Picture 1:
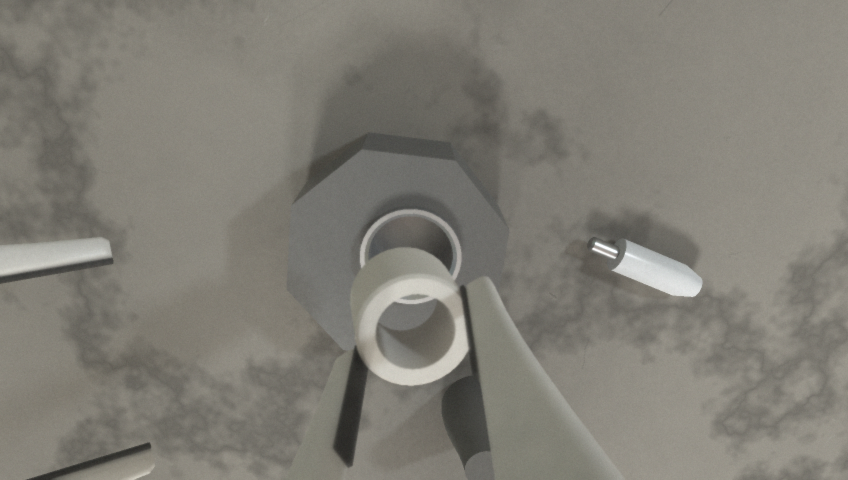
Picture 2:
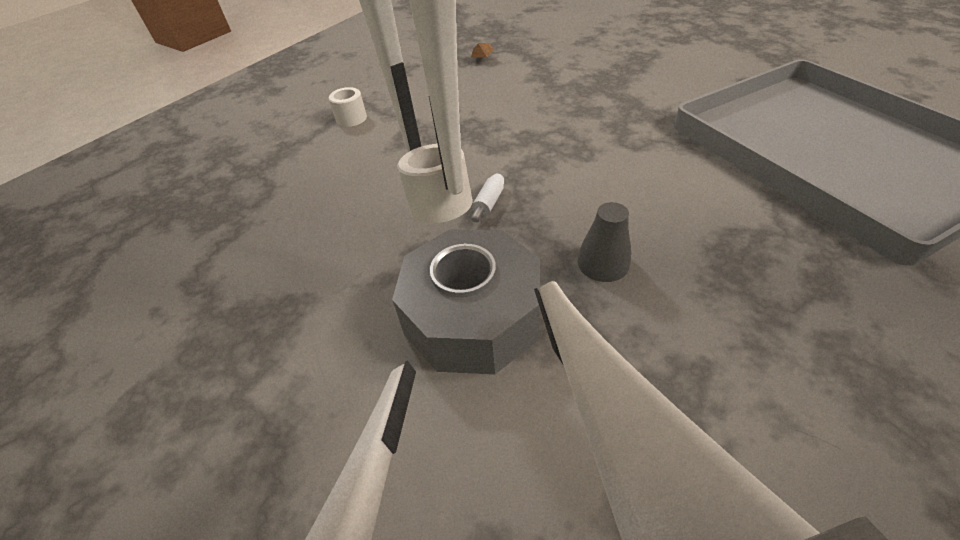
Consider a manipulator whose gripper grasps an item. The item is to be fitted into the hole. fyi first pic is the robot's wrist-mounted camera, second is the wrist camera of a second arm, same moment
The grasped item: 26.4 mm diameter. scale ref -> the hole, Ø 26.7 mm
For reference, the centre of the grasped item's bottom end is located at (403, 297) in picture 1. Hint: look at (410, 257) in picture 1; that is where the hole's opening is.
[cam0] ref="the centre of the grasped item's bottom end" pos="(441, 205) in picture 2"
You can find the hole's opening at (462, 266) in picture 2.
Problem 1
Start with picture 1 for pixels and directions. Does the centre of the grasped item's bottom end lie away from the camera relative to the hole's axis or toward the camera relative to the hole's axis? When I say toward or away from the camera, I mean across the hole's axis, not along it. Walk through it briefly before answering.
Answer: Picture 1: leading end at (403, 297), hole at (410, 257)
Picture 2: leading end at (441, 205), hole at (462, 266)
Let g be the gap along the axis, d the offset away from picture 1's camera, and s the offset to the right in picture 1
s ≈ -1.9 mm
In picture 1 it looks 10.0 mm out along the axis: 0.36 g + 0.93 d + 0.01 s = 10.0
In picture 2 it looks 26.7 mm out along the axis: 0.68 g - 0.1 d + 0.72 s = 26.7
Solving: g = 40.6 mm, d = -4.9 mm
Answer: toward
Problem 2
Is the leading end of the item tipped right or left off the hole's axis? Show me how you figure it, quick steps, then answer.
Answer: Leading end at (403, 297)
20 mm back along its center line: (414, 329)
If it were straight, that would be at (401, 336)
The difference has a component of 13.0 px right
At about 4.53 px/mm, that's 13.0 / 4.53 = 2.9 mm
Its tail end leans asin(2.9 / 20) = 8° that way, so its leading end points left
Answer: left
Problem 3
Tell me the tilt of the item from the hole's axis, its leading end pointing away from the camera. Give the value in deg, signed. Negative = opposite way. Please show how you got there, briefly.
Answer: Leading end at (403, 297)
20 mm back along its center line: (414, 329)
If it were straight, that would be at (401, 336)
The difference has a component of 6.6 px toward the camera
At about 4.04 px/mm, that's 6.6 / 4.04 = 1.6 mm
Its tail end leans asin(1.6 / 20) = 5° that way, so its leading end points away from the camera
Answer: 5
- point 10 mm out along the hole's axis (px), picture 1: (410, 270)
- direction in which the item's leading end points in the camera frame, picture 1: [-0.16, -0.26, 0.95]
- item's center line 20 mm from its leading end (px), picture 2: (430, 161)
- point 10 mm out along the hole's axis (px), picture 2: (460, 252)
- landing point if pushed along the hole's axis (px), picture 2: (452, 270)
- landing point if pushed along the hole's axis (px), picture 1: (405, 242)
